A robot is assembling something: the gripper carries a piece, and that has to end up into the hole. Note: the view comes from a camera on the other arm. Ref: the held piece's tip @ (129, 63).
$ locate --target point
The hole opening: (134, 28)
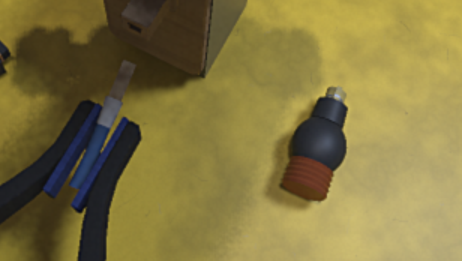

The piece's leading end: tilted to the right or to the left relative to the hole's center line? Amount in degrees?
Left, 10°
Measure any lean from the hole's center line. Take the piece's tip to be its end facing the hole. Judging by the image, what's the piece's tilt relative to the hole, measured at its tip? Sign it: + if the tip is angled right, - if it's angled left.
-10°
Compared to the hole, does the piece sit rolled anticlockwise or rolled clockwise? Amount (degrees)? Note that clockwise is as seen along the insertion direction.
Hard to tell from this view: somewhere between 57° clockwise and 5° clockwise. I'd look again from closer, or from another side.
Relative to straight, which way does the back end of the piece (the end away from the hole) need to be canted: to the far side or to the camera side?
Camera side
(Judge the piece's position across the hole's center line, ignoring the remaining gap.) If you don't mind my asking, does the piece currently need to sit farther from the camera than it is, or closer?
closer
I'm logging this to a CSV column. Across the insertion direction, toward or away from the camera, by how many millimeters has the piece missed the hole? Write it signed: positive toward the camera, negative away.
-11
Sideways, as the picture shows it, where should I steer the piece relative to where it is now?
Further left
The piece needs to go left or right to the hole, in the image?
Left
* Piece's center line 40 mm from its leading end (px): (83, 175)
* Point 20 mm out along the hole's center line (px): (102, 76)
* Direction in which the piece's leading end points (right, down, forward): [0.35, -0.89, 0.30]
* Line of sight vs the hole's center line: 66°
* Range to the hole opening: 18.7 cm
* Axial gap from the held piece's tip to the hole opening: 7 mm
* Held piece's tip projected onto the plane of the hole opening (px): (140, 47)
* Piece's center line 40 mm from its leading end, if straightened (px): (63, 164)
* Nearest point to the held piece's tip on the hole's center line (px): (123, 44)
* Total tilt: 13°
